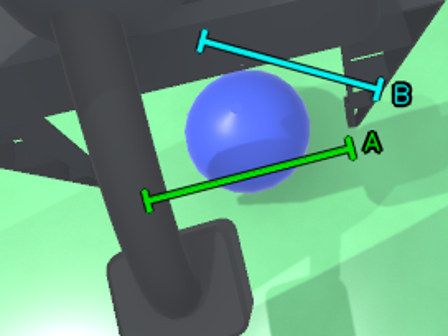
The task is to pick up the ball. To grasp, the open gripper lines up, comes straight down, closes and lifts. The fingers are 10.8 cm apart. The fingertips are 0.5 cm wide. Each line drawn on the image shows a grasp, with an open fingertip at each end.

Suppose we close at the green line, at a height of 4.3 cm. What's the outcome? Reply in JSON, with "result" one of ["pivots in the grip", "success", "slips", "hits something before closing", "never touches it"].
{"result": "slips"}
